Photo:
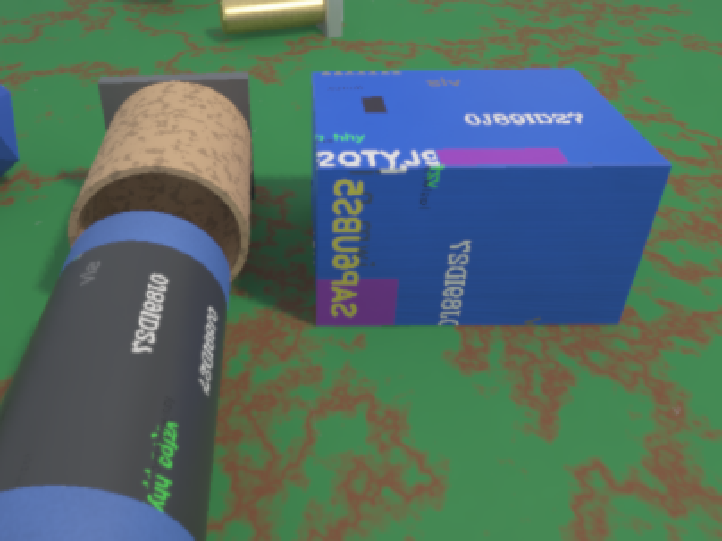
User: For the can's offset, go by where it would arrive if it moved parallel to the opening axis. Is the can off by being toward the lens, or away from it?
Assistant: Toward the lens, 3 mm.
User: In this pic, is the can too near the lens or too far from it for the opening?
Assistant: Too near
